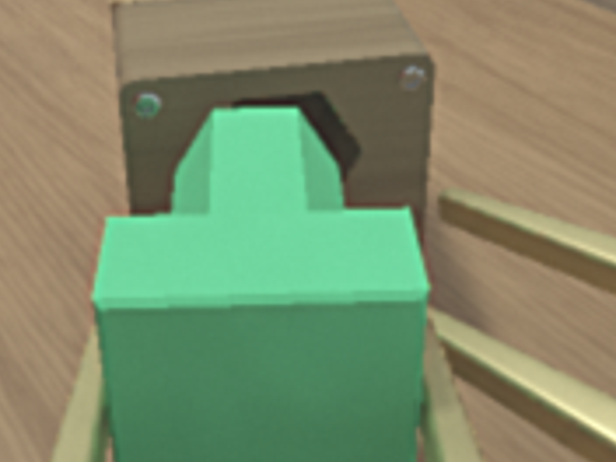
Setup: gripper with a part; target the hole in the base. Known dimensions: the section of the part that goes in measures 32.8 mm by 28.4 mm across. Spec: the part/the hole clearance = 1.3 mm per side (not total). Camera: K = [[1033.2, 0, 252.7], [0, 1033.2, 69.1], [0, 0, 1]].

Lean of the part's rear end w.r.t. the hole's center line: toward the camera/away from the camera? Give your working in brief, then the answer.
Leading end at [256, 169]
50 mm back along its center line: [261, 342]
If it were straight, that would be at [305, 341]
The difference has a component of 9.3 px toward the camera
At about 4.64 px/mm, that's 9.3 / 4.64 = 2.0 mm
Its rear end leans asin(2.0 / 50) = 2° that way, so its leading end points away from the camera
=> Toward
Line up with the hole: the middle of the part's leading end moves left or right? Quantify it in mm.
Right, 5.2 mm
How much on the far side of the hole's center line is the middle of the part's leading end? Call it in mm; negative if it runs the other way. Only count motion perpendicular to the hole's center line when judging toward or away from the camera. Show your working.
Leading end at [256, 169], hole at [280, 160]
Gap along the axis ≈ 9.5 mm
Pushed straight in, it lands at [250, 144]
Its miss has a component of 23.7 px toward the camera
Scale that way ≈ 3.92 px/mm
Offset = 23.7 / 3.92 = 6.0 mm
=> -6.0
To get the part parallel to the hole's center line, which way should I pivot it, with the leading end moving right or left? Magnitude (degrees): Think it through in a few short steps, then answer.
Leading end at [256, 169]
50 mm back along its center line: [261, 342]
If it were straight, that would be at [305, 341]
The difference has a component of 41.6 px left
At about 6.25 px/mm, that's 41.6 / 6.25 = 6.7 mm
Its rear end leans asin(6.7 / 50) = 8° that way, so its leading end points right
=> Left, 8 deg
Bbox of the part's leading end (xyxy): [180, 108, 332, 227]
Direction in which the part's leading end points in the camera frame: [-0.01, -0.47, 0.88]
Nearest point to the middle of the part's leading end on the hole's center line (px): [288, 185]
